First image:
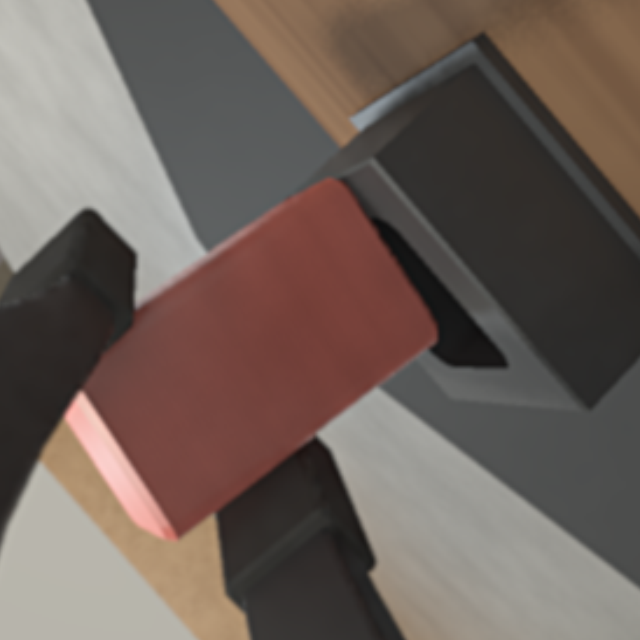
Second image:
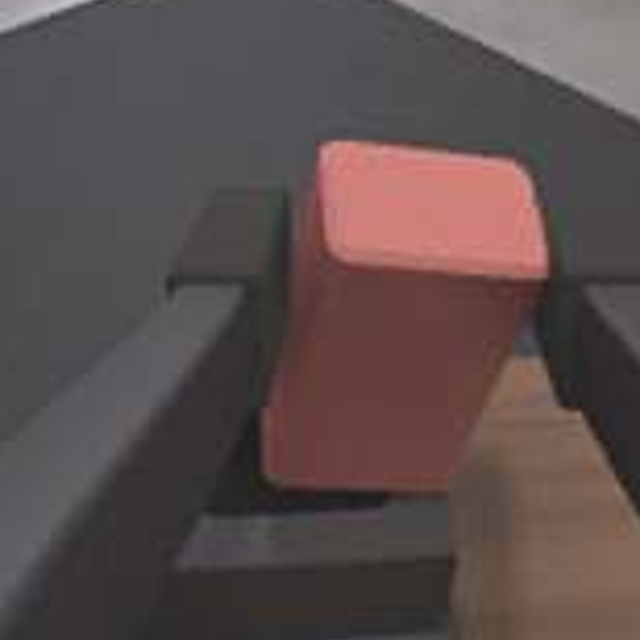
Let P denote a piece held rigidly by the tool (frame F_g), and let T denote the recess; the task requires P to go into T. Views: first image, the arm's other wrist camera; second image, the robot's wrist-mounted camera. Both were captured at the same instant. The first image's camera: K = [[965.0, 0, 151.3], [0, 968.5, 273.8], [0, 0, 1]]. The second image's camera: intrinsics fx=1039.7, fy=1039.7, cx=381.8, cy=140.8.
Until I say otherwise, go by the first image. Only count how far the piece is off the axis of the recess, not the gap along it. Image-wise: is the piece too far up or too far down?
Too far up
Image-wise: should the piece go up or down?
Down
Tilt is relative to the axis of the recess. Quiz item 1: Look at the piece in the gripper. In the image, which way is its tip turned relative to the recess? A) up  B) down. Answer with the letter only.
B
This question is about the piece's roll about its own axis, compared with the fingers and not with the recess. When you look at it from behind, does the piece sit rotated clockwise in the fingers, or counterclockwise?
counterclockwise
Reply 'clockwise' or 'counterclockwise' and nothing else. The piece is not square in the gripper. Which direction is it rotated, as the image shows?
counterclockwise
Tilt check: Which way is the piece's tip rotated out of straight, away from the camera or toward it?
The tip is rotated 6.7° away from the camera.
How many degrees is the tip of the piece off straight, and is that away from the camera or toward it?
6.7°, away from the camera
